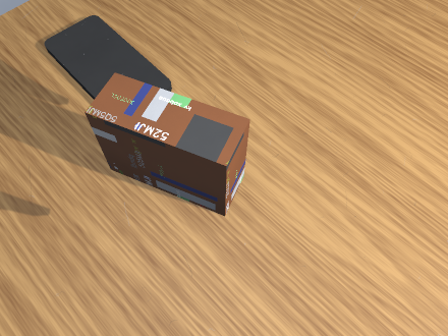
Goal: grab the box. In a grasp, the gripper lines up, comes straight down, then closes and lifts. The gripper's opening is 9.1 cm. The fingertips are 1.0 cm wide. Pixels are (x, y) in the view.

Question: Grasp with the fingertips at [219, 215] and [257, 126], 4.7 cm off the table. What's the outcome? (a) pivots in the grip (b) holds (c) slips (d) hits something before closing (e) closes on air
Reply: b
